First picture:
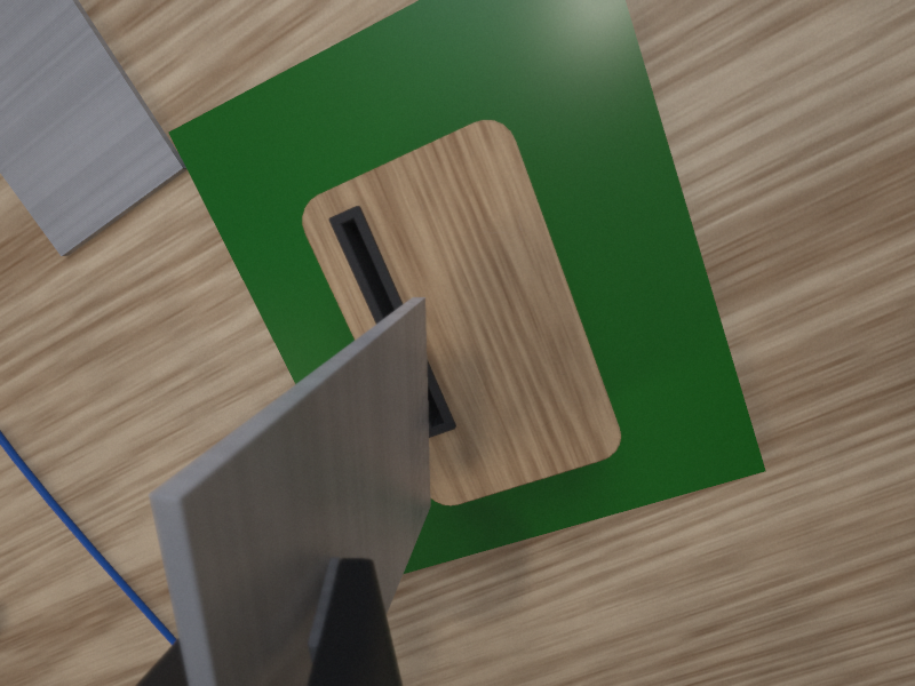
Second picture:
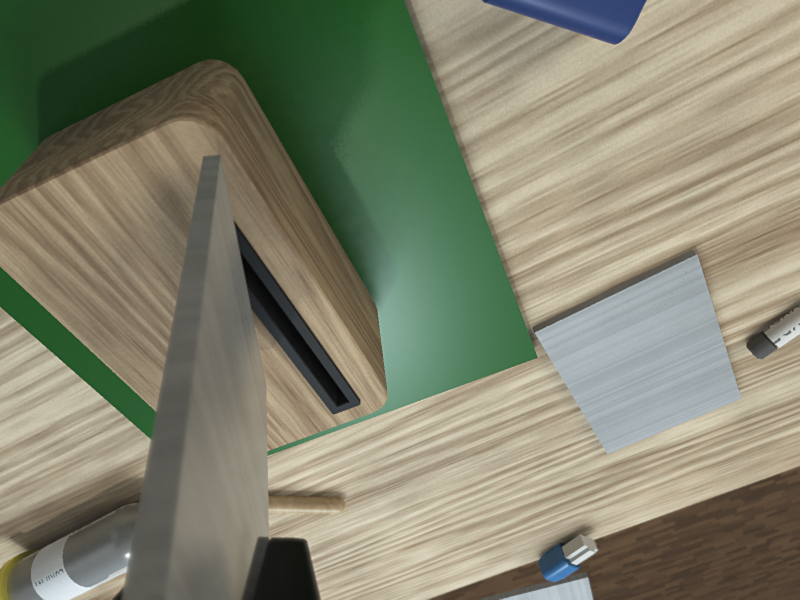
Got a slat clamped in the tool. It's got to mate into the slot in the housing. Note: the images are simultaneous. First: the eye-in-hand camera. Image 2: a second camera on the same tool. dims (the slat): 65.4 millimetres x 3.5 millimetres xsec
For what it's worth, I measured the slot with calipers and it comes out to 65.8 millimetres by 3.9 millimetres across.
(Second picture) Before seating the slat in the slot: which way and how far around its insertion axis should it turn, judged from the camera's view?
counterclockwise 22°

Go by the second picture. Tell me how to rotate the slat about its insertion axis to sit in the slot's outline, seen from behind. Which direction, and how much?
Counterclockwise, 22 degrees

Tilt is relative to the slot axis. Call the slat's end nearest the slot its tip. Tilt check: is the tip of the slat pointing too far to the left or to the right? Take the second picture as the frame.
left

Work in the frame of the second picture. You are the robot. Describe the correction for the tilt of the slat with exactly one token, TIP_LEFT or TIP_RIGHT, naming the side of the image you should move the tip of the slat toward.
TIP_RIGHT

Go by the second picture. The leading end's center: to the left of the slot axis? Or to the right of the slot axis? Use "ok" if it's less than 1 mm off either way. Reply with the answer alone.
Left

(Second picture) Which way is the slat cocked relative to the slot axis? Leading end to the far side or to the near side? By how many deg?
Far side, 3°

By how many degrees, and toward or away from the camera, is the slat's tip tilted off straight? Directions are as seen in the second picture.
3 degrees, away from the camera.

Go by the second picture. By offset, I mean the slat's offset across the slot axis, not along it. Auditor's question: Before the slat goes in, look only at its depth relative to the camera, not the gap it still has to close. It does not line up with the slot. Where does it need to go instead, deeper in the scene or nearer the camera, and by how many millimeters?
Deeper in the scene, 19.3 mm

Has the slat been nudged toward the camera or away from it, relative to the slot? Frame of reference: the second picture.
Toward it
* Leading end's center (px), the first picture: (422, 408)
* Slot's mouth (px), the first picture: (395, 328)
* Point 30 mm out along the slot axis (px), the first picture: (367, 357)
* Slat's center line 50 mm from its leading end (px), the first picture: (359, 508)
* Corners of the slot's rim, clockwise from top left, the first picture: (341, 224), (353, 218), (444, 423), (432, 427)
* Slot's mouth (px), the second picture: (289, 331)
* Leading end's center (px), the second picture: (239, 285)
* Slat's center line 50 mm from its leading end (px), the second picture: (232, 452)
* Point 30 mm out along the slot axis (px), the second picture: (284, 417)
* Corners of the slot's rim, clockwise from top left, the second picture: (214, 242), (228, 236), (348, 402), (337, 406)
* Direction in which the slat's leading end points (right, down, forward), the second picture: [-0.19, -0.58, 0.79]
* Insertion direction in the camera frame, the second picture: [-0.11, -0.61, 0.78]
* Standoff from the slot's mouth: 7.4 mm
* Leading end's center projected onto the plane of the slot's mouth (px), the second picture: (242, 268)
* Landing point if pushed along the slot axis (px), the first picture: (426, 398)

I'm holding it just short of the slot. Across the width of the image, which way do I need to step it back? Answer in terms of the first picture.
To the left.

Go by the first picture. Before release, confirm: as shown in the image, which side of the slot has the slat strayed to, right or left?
Right
